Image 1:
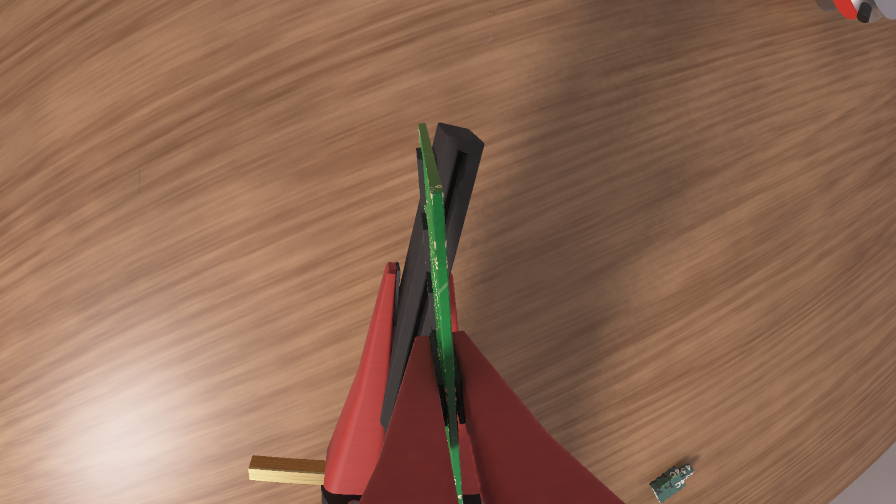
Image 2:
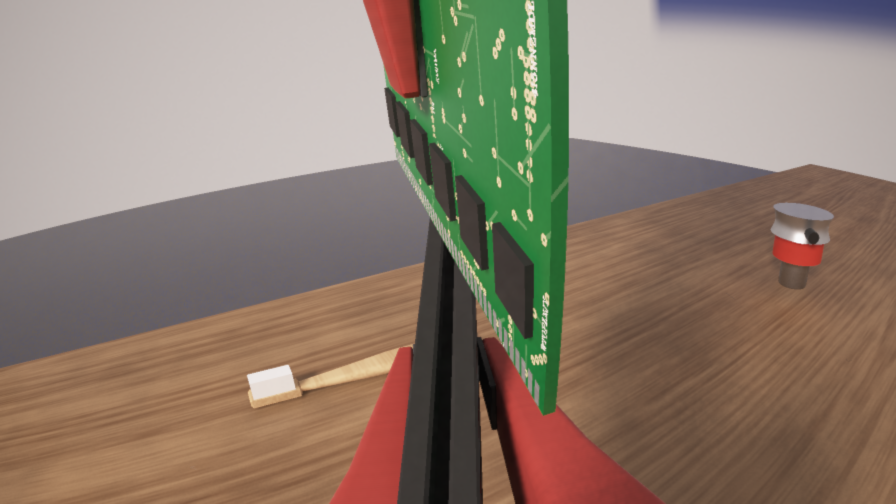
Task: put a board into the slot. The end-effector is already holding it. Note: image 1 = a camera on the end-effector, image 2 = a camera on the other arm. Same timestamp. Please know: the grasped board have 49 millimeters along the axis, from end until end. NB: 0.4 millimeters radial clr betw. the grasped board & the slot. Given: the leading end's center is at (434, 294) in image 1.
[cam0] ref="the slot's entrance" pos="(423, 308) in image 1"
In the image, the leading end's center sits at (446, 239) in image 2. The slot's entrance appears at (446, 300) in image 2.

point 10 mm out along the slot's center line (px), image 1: (426, 327)
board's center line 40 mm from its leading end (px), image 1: (449, 401)
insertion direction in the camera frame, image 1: [-0.11, -0.37, 0.92]
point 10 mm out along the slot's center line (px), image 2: (441, 250)
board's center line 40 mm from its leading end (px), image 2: (422, 12)
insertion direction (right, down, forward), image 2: [0.08, 0.87, 0.49]
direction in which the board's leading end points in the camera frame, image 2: [0.09, 0.84, 0.54]
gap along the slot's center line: 0.8 cm
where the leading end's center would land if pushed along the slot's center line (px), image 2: (450, 274)
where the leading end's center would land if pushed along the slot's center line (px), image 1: (432, 281)
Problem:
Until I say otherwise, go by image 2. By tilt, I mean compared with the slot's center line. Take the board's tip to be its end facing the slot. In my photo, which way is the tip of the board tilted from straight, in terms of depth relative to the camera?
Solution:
Away from the camera
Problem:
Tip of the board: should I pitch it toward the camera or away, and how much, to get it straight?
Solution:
Toward, 4°
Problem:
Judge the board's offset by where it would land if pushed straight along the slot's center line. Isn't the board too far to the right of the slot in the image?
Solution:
Yes
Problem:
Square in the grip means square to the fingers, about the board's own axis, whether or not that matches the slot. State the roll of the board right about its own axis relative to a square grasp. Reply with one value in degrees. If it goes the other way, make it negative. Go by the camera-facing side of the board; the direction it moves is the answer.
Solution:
-1
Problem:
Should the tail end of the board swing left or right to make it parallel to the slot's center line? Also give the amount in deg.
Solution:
right, 1°
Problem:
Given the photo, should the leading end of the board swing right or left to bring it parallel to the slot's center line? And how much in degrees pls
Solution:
left, 1°
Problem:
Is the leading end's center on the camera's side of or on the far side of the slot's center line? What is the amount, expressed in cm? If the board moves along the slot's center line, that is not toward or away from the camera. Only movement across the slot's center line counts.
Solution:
far side, 0.8 cm
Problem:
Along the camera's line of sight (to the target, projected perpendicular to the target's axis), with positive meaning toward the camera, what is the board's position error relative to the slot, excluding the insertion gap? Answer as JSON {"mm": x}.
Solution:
{"mm": -8}
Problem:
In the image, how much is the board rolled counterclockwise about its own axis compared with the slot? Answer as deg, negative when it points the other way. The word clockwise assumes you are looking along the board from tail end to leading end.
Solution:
17
